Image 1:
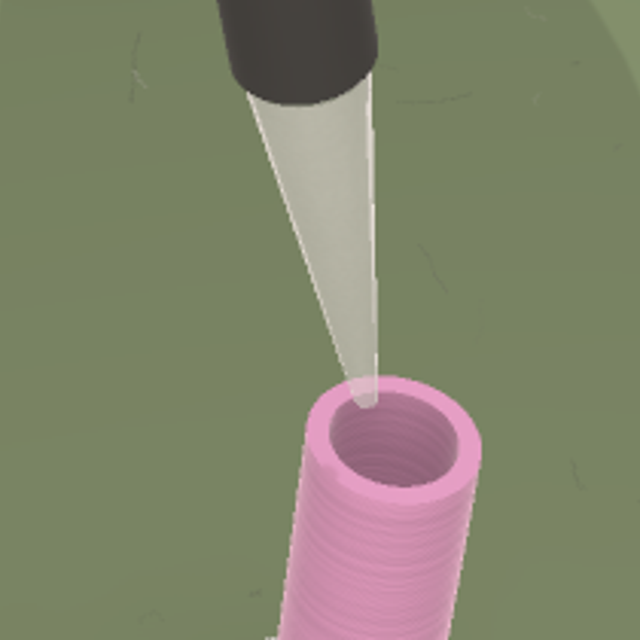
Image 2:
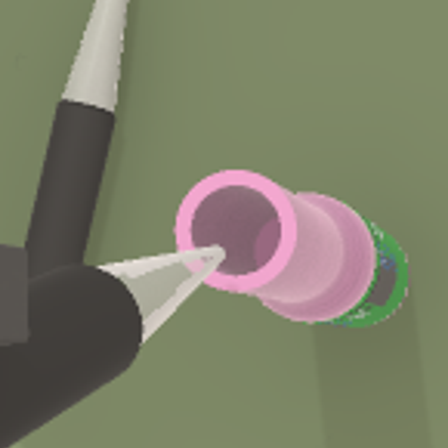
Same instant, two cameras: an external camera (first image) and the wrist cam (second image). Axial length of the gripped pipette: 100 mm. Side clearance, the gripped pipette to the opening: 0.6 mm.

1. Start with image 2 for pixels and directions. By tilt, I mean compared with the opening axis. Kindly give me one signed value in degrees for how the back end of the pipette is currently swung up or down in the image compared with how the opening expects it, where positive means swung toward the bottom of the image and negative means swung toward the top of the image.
+13.0°
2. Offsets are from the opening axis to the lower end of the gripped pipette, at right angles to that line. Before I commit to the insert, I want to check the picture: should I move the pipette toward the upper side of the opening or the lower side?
Move it toward the upper side in the picture.
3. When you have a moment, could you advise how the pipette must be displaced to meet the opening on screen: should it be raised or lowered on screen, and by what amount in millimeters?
Raised, 4 mm
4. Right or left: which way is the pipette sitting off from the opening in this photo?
left
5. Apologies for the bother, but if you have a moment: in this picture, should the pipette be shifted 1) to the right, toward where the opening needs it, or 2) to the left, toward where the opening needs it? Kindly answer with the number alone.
1
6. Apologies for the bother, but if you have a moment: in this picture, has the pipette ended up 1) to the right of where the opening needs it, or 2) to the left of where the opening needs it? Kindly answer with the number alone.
2
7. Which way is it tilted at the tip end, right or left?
right
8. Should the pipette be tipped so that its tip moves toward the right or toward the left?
Its tip should move toward the left.
